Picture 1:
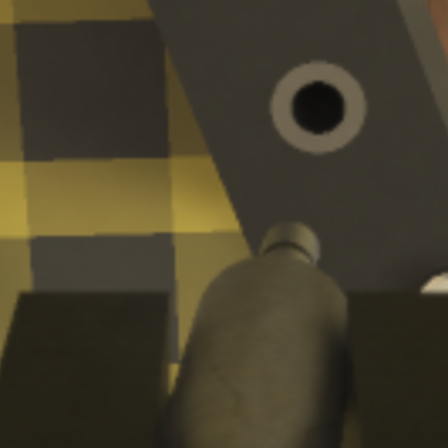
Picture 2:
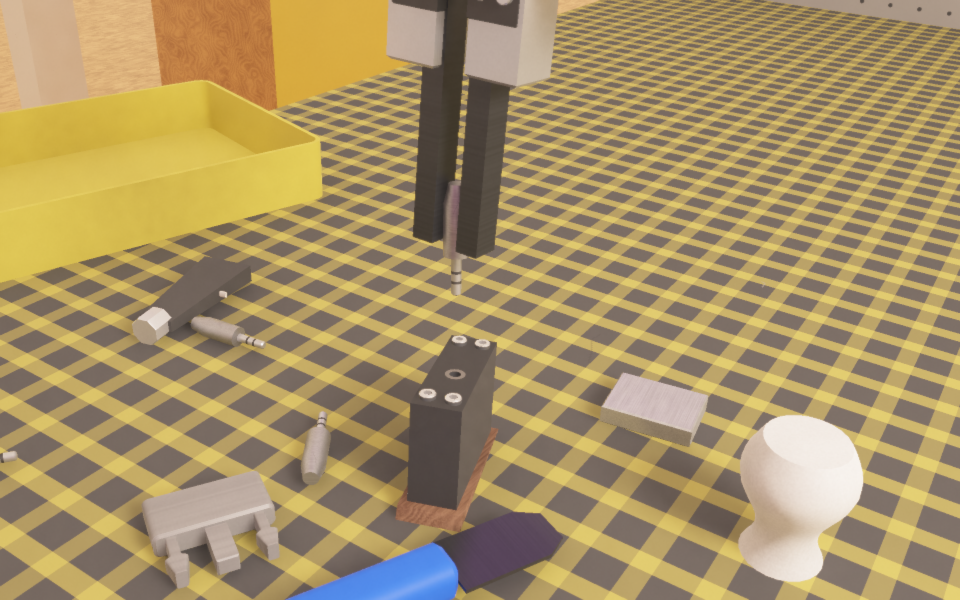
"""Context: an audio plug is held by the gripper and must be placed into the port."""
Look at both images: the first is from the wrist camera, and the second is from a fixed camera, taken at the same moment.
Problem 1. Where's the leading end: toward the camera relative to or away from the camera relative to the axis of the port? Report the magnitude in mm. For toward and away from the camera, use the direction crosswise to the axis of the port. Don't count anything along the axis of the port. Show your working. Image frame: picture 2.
Picture 2: leading end at [455, 294], port at [455, 374]
Picture 1: leading end at [291, 245], port at [318, 107]
Let g be the gap along the axis, d the offset away from picture 2's camera, and s the offset to the right in picture 2
s ≈ -1.2 mm
In picture 2 it looks 26.7 mm out along the axis: 0.88 g + 0.48 d = 26.7
In picture 1 it looks 8.6 mm out along the axis: 0.29 g - 0.77 d - 0.57 s = 8.6
Solving: g = 29.8 mm, d = 1.0 mm
Final answer: away, 1.0 mm
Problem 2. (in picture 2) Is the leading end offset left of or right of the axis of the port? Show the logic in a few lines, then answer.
Leading end at [455, 294], port at [455, 374]
Gap along the axis ≈ 30.0 mm
Pushed straight in, it lands at [451, 373]
Its miss has a component of 3.3 px left
Scale that way ≈ 2.87 px/mm
Offset = 3.3 / 2.87 = 1.1 mm
Final answer: left
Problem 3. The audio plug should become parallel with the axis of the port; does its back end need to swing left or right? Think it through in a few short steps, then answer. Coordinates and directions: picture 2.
Leading end at [455, 294]
30 mm back along its center line: [457, 208]
If it were straight, that would be at [460, 209]
The difference has a component of 3.2 px left
At about 3.09 px/mm, that's 3.2 / 3.09 = 1.0 mm
Its back end leans asin(1.0 / 30) = 2° that way, so its leading end points right
Final answer: right
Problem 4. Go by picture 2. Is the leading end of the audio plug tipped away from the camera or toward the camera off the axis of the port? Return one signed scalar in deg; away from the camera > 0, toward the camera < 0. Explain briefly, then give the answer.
If it were straight, the audio plug would be seen about 66° from end-on
It's seen about 68° from end-on
Its back end leans 68 - 66 = 2° away from the camera, so its leading end points toward the camera
Final answer: -2
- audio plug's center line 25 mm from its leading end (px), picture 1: [257, 411]
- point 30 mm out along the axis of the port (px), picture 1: [313, 245]
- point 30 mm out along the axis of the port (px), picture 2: [459, 295]
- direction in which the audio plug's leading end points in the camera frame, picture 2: [-0.02, 0.93, 0.38]
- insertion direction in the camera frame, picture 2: [-0.06, 0.91, 0.41]
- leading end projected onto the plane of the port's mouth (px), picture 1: [299, 107]
